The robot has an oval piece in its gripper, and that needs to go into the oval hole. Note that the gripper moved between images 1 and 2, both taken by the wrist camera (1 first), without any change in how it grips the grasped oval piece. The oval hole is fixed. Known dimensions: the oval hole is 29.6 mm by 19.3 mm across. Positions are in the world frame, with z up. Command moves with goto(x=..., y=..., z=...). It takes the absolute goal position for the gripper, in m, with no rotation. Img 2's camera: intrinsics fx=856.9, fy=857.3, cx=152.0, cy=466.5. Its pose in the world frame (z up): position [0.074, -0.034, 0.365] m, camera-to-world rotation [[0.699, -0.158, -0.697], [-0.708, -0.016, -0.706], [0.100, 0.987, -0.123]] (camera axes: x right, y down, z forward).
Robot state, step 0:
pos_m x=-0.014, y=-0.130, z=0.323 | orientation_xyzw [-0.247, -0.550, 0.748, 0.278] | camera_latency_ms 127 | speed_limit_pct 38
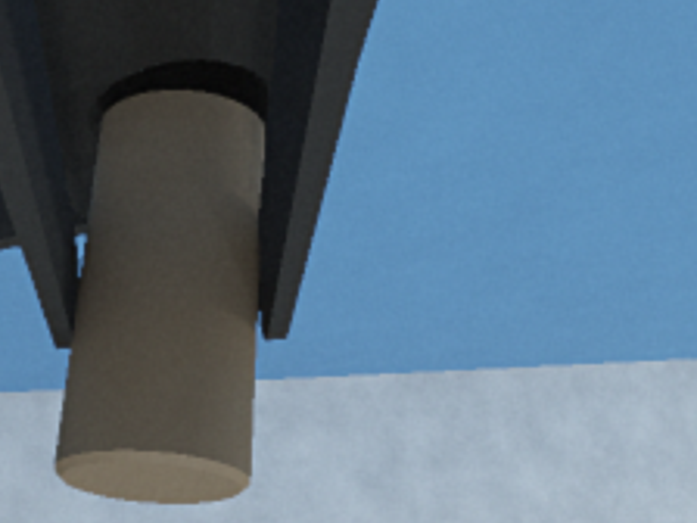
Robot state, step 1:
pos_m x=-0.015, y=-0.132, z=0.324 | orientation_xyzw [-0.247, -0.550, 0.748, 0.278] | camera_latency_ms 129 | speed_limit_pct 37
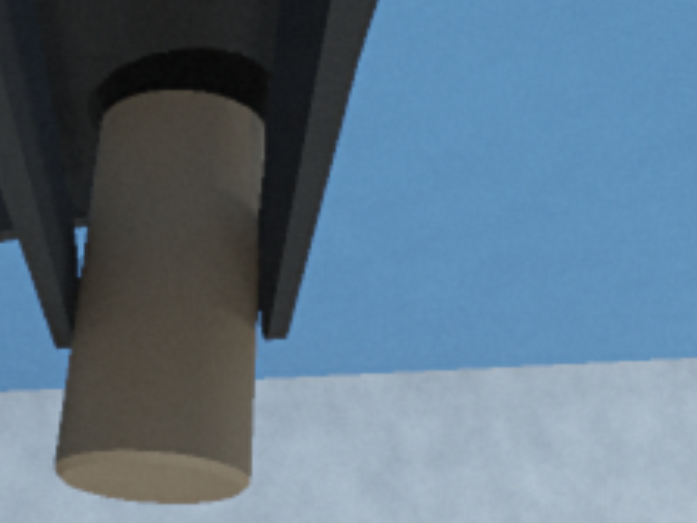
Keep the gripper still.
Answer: goto(x=-0.015, y=-0.132, z=0.324)

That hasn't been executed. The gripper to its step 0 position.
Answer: goto(x=-0.014, y=-0.130, z=0.323)

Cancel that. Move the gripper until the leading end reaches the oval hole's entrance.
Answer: goto(x=-0.014, y=-0.131, z=0.321)

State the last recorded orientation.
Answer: [-0.247, -0.550, 0.748, 0.278]
